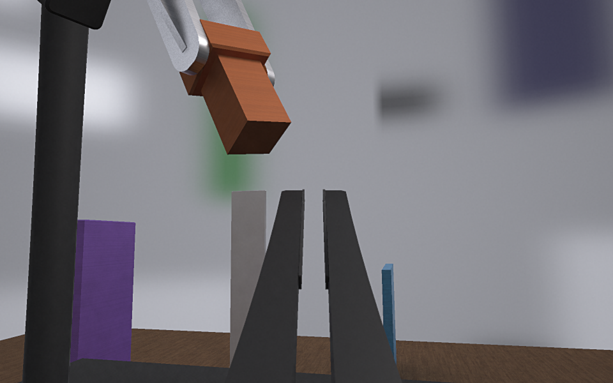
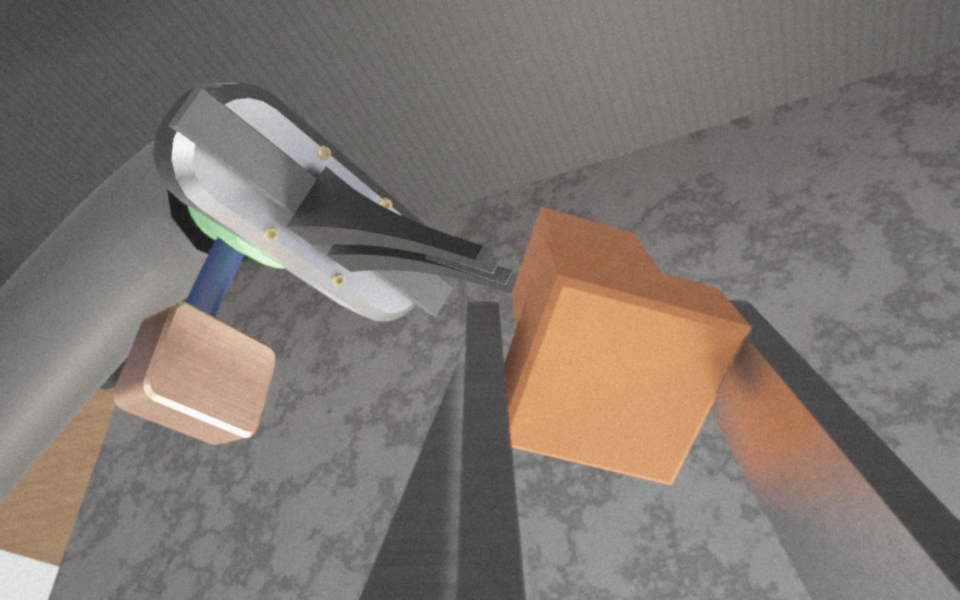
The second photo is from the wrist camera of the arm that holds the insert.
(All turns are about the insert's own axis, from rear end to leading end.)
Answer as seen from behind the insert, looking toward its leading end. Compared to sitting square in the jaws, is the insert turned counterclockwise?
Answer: No
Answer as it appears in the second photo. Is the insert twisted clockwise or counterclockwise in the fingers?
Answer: Clockwise
